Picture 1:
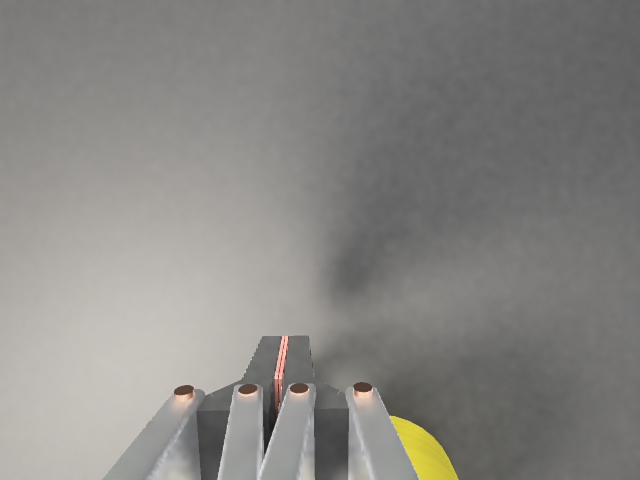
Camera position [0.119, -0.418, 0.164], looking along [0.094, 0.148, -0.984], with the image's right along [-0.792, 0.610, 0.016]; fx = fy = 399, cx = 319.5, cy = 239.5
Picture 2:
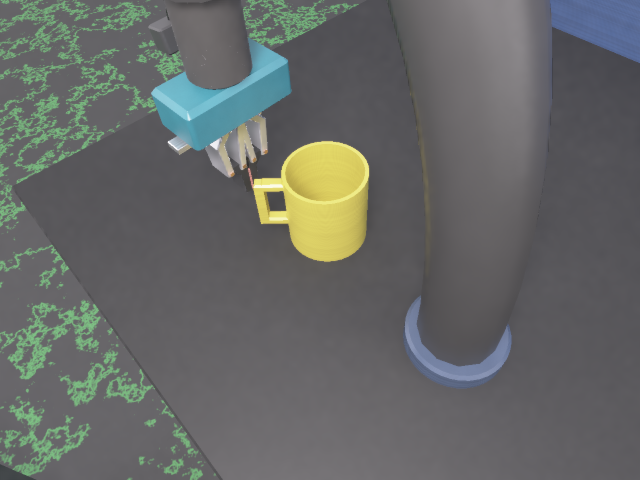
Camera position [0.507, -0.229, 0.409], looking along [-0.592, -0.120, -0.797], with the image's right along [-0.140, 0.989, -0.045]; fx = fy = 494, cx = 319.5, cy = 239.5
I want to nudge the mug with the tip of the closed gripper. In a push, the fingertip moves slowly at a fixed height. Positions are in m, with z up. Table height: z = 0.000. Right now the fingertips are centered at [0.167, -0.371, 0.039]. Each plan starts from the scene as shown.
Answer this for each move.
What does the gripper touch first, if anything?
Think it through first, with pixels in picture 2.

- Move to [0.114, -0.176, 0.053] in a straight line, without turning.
Path of the gripper's tip: [246, 182] to [438, 149]
Height above the table: 0.039 m to 0.053 m
After 0.048 m, a finger hits the mug at [293, 156].
Answer: The mug

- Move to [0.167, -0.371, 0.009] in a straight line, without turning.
Path of the gripper's tip: [246, 182] to [250, 201]
Height above the table: 0.039 m to 0.009 m
Nothing is in the way.
Answer: Nothing

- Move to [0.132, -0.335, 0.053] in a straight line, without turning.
Path of the gripper's tip: [246, 182] to [285, 152]
Height above the table: 0.039 m to 0.053 m
Nothing is in the way.
Answer: Nothing

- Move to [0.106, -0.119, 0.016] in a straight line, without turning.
Path of the gripper's tip: [246, 182] to [487, 173]
Height above the table: 0.039 m to 0.016 m
After 0.046 m, a finger hits the mug at [294, 164].
Answer: The mug

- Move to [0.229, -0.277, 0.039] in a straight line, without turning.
Path of the gripper's tip: [246, 182] to [328, 238]
Height above the table: 0.039 m to 0.039 m
After 0.018 m, a finger hits the mug at [254, 179].
Answer: The mug
